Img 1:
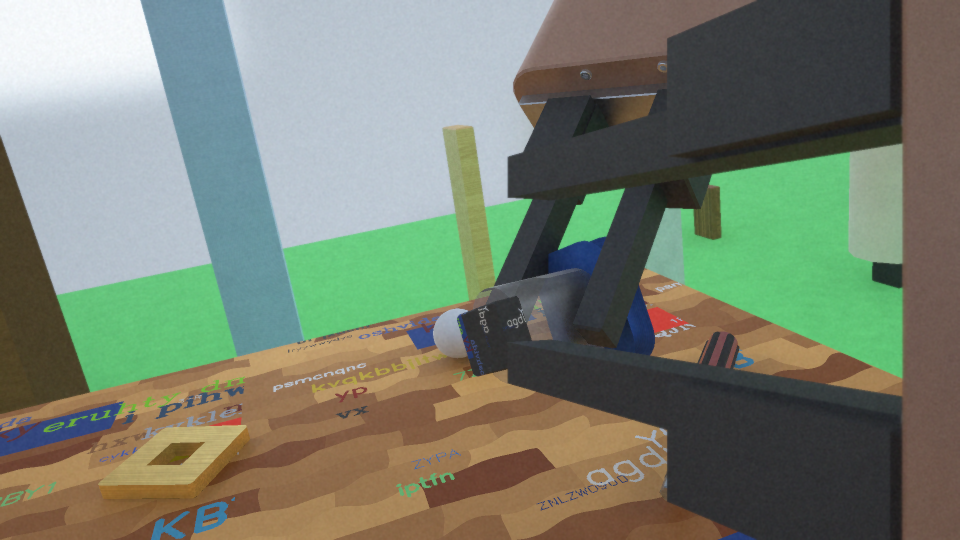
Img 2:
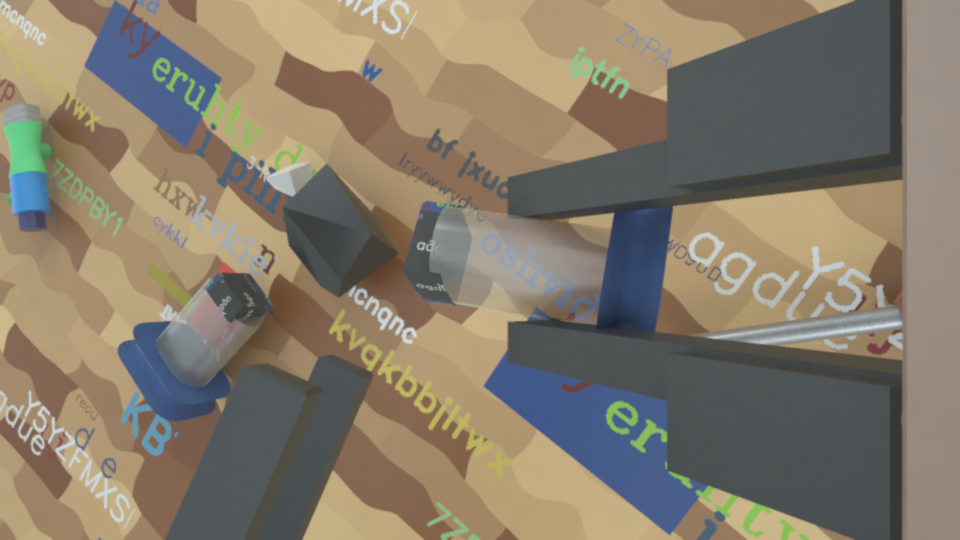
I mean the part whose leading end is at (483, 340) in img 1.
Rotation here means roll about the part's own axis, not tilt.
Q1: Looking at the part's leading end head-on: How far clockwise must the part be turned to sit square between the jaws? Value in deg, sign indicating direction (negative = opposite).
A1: +23
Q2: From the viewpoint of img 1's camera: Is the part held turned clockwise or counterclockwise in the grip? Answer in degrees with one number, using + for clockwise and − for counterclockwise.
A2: -23
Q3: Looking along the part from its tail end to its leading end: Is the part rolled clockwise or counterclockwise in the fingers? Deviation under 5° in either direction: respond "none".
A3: clockwise
